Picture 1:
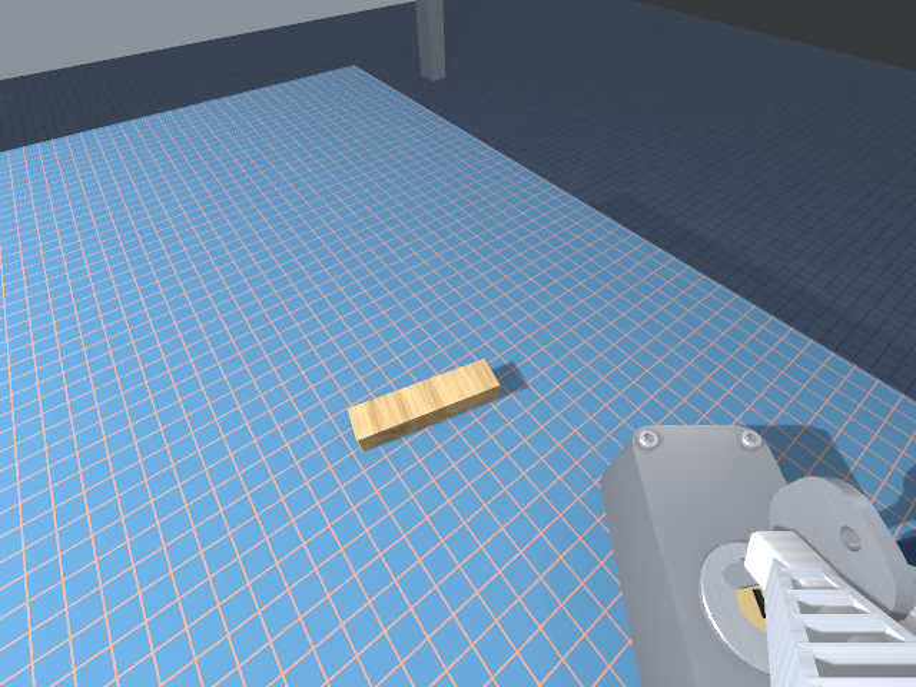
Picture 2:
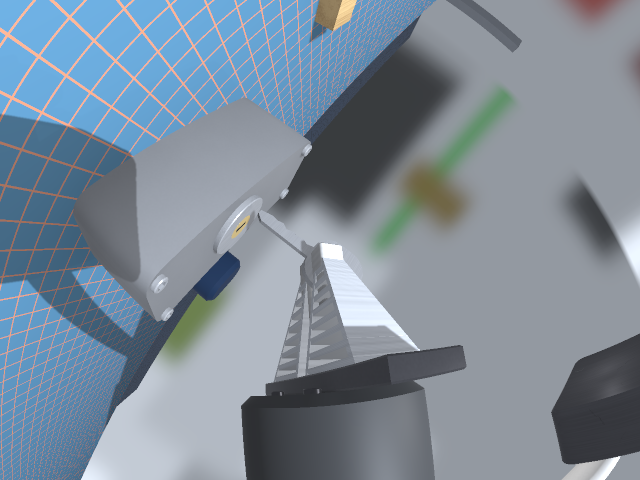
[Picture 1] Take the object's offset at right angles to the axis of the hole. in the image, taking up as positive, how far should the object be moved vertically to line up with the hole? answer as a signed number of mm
-6.9 mm
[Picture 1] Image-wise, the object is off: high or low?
High
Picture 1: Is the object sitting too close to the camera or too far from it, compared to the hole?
Too close
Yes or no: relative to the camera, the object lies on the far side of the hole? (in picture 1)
No
